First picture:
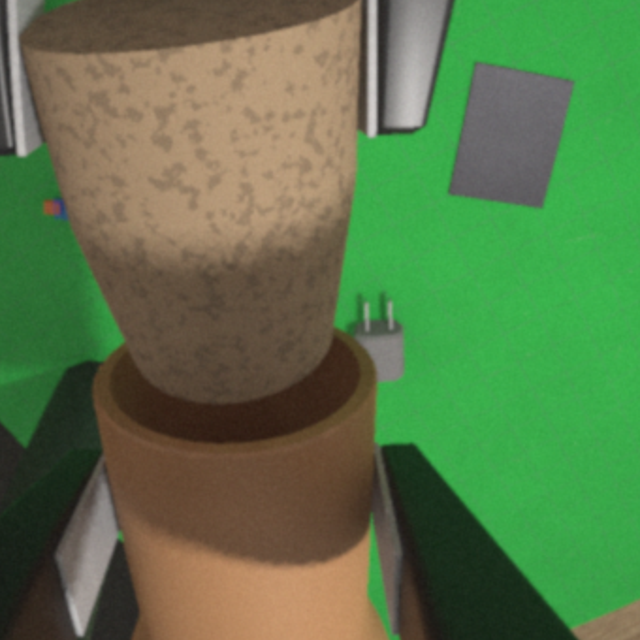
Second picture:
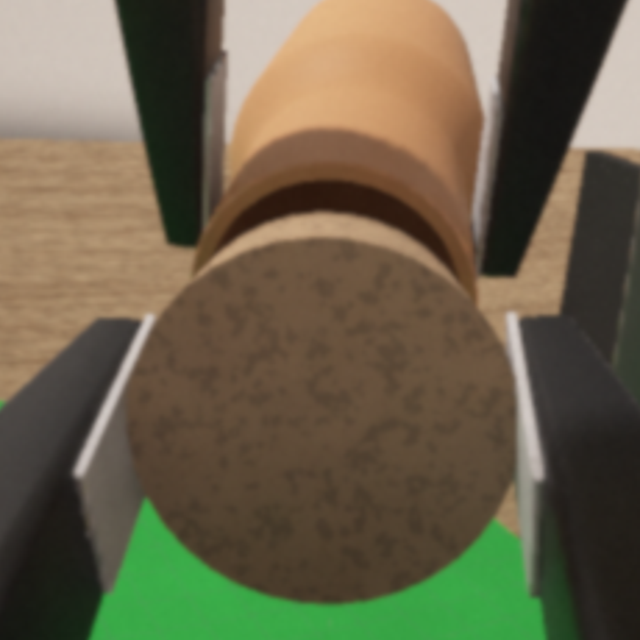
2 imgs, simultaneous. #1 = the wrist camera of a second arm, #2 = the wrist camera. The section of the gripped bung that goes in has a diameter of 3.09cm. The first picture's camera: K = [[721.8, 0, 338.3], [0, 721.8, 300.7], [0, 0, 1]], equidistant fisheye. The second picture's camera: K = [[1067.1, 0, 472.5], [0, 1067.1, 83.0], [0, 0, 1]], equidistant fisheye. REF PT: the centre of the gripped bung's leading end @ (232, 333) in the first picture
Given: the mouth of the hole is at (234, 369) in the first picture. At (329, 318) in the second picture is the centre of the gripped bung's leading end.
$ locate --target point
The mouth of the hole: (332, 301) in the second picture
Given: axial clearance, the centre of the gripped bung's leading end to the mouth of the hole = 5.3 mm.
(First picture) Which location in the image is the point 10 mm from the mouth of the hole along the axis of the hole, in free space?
(229, 296)
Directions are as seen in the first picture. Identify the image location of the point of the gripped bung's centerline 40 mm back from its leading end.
(188, 2)
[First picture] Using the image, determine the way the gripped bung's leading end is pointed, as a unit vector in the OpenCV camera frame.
[0.03, 0.81, 0.59]
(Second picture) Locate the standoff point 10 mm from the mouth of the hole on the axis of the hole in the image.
(325, 336)
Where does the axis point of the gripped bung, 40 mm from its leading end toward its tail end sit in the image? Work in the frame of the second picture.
(323, 432)
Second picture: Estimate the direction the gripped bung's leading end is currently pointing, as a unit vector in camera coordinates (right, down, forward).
[-0.12, -0.02, 0.99]
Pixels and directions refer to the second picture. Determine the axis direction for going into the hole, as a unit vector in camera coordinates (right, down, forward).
[-0.05, -0.21, 0.98]
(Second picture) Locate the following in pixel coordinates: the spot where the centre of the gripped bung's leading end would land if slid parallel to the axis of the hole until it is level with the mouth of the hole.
(332, 300)
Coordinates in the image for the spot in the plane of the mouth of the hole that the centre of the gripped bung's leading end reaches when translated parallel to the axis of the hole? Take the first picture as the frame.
(234, 370)
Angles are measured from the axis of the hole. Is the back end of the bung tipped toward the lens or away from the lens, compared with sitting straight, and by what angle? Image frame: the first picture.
Toward the lens, 11°
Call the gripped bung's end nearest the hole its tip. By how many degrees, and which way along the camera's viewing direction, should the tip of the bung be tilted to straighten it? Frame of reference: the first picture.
11° toward the camera
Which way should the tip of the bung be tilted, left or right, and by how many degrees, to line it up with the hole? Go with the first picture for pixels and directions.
Left, 4 degrees
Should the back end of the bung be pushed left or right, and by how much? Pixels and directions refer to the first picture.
Right, 4°
